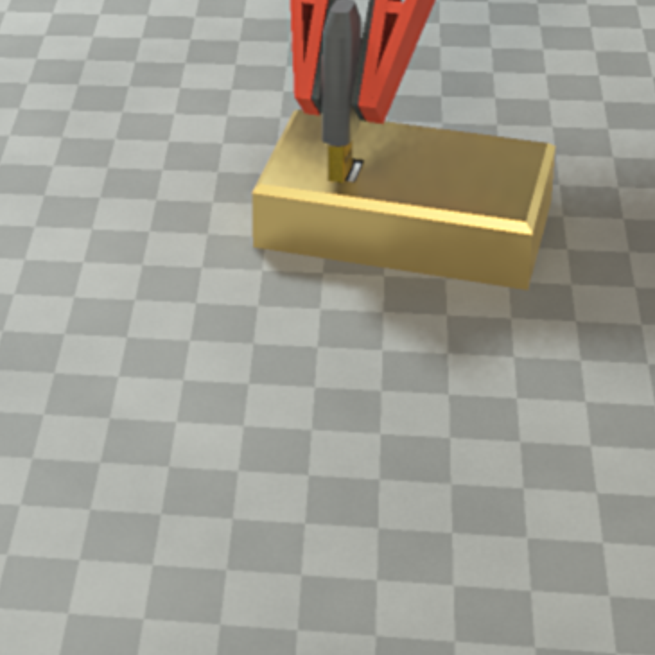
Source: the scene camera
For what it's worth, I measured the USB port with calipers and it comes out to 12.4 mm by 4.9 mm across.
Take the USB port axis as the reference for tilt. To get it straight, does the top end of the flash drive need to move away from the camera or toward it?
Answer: Toward
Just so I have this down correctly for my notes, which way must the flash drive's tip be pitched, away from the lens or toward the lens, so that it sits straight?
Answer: Away
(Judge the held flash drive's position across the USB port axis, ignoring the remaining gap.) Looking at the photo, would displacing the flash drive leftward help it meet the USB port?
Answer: No
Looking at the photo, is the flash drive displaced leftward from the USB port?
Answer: Yes
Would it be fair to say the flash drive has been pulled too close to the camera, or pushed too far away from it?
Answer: pulled
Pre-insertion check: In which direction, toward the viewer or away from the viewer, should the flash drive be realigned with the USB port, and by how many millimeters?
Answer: Away from the viewer, 5.7 mm
